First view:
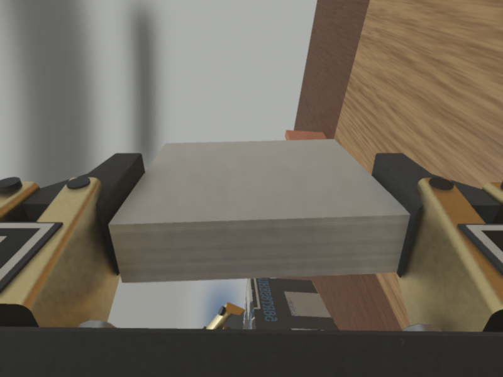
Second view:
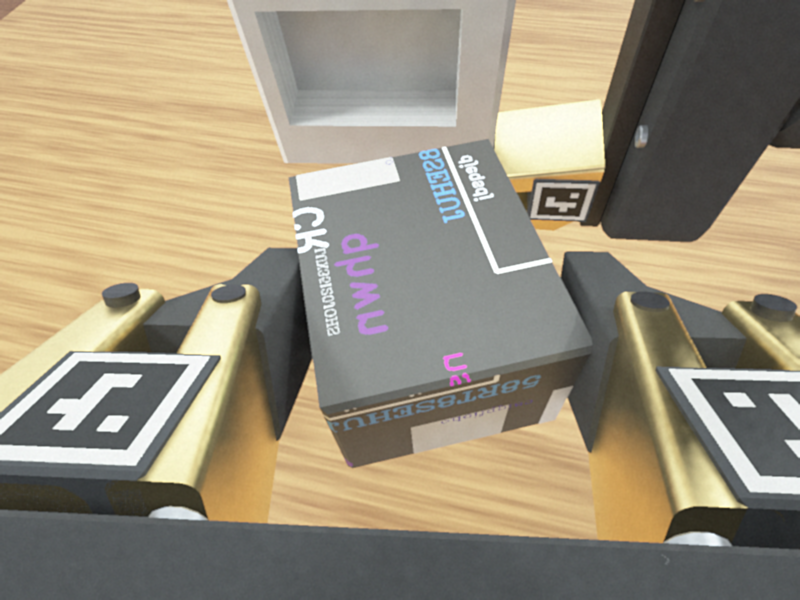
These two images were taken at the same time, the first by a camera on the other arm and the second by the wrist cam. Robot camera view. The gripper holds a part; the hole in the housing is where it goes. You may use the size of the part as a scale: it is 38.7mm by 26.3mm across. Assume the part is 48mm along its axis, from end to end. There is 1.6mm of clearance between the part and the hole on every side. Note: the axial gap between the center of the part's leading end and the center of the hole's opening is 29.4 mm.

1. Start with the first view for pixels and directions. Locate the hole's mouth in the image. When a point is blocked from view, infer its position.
(260, 216)
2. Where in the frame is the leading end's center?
(288, 302)
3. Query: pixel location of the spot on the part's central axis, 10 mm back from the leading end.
(285, 329)
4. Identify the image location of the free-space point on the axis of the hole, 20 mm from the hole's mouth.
(260, 266)
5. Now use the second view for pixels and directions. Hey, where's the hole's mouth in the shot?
(365, 74)
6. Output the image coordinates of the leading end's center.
(393, 205)
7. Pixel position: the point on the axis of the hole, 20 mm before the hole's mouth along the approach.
(356, 139)
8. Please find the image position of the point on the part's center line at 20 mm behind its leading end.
(415, 278)
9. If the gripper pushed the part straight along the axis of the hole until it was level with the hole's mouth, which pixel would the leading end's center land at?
(401, 107)
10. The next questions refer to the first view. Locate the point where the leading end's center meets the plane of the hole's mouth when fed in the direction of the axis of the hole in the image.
(292, 228)
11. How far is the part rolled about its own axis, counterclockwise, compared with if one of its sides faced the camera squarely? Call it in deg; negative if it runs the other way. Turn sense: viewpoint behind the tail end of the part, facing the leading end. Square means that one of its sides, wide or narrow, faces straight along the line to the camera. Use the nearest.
-13
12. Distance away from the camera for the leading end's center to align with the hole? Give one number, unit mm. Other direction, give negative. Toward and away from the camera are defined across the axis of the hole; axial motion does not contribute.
6.6
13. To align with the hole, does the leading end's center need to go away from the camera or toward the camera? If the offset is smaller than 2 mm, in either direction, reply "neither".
Away
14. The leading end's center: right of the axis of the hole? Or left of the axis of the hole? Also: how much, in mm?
9.9 mm right
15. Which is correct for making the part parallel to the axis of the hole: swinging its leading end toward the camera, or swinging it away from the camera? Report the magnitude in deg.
17° toward
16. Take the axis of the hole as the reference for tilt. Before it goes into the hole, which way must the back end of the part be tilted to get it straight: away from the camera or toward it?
The back end must be tilted 17° away from the camera.
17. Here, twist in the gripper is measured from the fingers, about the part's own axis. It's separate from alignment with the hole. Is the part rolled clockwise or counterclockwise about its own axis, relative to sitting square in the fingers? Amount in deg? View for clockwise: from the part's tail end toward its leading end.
1° counterclockwise
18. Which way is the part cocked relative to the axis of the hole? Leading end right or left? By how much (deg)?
4° right
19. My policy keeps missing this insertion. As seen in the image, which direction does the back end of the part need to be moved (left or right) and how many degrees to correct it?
Right, 4 degrees
